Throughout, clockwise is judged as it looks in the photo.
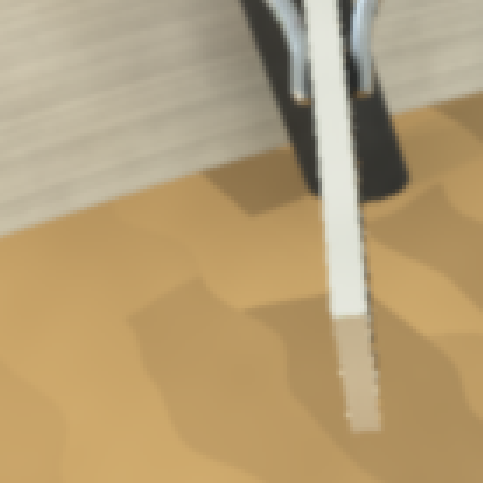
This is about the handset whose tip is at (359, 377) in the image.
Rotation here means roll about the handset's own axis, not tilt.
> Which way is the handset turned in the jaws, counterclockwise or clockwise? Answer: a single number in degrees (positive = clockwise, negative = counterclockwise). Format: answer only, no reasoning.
5

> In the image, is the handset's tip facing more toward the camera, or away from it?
toward

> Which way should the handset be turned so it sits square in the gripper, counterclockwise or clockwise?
counterclockwise
